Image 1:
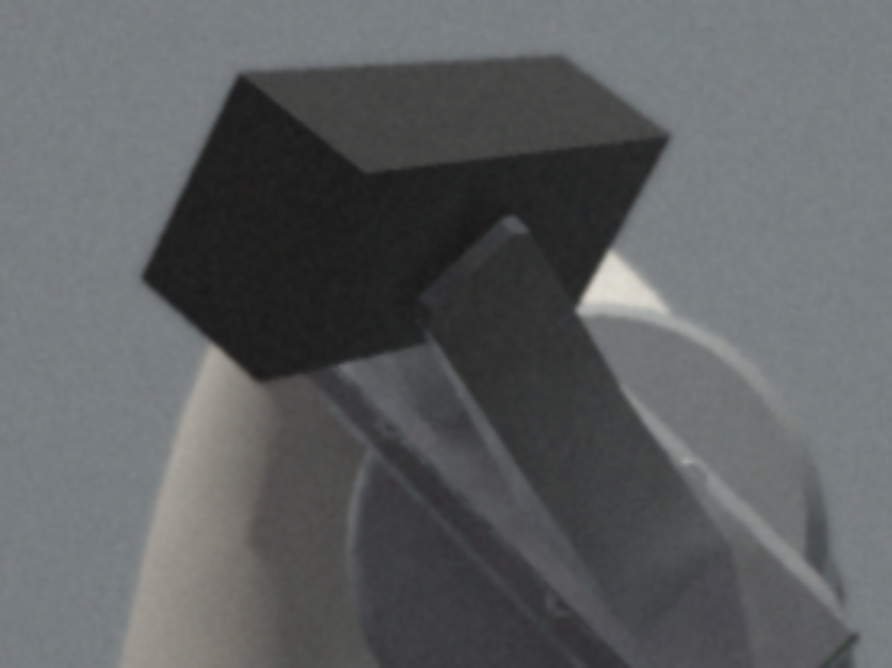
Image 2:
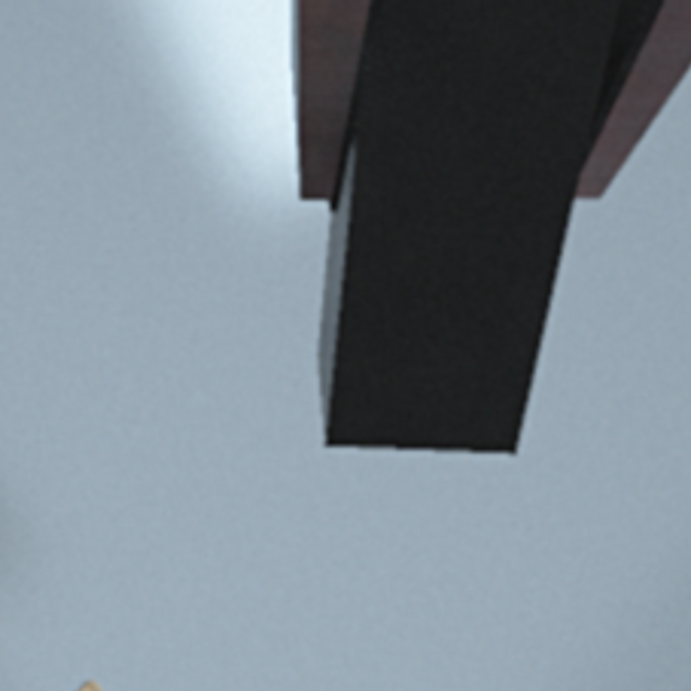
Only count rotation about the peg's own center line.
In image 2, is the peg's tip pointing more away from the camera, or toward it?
Away
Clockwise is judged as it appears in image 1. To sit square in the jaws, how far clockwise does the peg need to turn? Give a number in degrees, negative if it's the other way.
+5
